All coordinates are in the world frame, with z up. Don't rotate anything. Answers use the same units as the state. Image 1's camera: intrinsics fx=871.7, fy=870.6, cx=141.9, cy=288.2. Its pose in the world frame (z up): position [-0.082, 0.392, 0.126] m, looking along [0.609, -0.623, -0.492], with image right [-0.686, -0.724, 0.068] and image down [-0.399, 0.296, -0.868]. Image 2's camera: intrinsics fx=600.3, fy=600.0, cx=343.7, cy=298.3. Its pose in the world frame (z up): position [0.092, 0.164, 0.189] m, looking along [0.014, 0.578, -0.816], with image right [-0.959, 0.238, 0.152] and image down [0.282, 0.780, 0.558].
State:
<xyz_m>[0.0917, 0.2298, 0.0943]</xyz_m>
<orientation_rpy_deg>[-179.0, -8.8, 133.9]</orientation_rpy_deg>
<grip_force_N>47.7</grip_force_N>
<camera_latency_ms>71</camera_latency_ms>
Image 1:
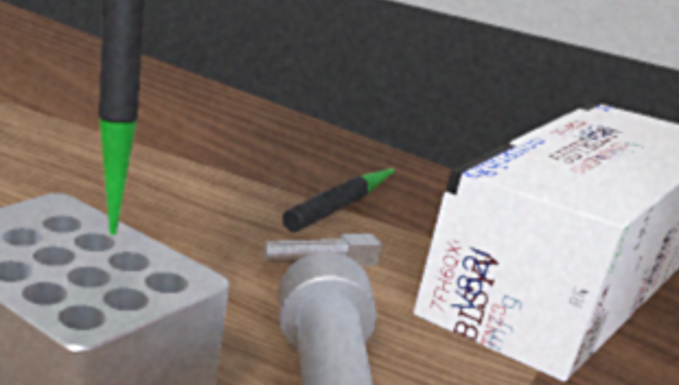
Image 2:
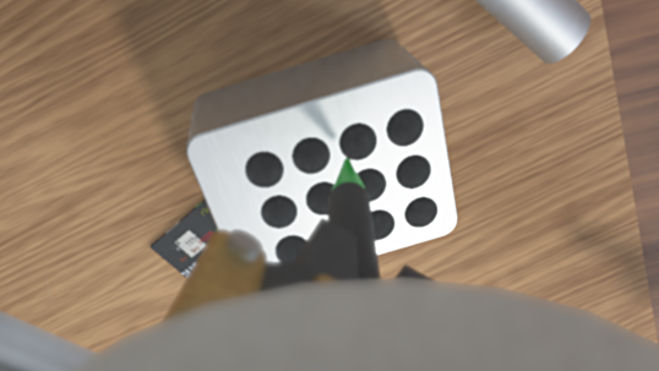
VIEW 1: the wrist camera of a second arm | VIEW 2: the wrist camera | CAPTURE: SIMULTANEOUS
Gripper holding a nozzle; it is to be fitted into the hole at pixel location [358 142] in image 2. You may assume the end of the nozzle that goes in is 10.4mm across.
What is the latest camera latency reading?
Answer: 71 ms
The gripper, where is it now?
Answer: [0.0917, 0.2298, 0.0943]
